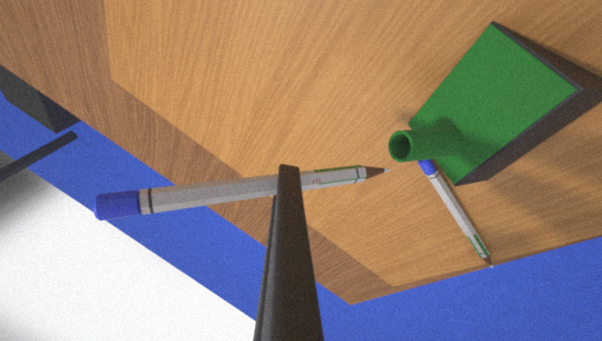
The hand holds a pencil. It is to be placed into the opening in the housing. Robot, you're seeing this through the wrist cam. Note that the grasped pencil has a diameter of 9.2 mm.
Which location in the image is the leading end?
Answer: [389, 169]

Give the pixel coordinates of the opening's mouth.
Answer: [399, 146]

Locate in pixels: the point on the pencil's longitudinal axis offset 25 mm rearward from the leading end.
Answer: [353, 174]

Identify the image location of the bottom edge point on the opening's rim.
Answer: [400, 159]

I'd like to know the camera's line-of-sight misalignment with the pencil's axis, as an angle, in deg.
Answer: 46

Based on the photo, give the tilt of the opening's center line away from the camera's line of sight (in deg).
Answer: 43

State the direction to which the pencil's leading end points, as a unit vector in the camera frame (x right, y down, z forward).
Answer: [0.89, -0.10, 0.44]

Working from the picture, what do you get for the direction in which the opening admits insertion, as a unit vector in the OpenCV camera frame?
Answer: [0.89, -0.10, 0.44]

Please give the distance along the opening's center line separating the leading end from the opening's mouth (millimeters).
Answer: 3

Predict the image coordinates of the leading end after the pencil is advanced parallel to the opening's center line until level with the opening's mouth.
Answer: [393, 169]

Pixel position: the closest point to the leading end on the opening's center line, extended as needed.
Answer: [395, 146]

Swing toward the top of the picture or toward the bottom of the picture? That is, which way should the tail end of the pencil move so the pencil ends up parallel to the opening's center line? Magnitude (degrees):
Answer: 0°

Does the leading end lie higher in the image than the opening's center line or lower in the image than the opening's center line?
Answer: Lower

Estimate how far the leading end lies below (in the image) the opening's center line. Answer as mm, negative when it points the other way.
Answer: 12

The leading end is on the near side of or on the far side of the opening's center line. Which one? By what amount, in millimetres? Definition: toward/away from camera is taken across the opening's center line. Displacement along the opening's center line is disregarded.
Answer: 6 mm to the far side

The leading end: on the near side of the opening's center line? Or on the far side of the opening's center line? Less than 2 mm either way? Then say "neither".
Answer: Far side
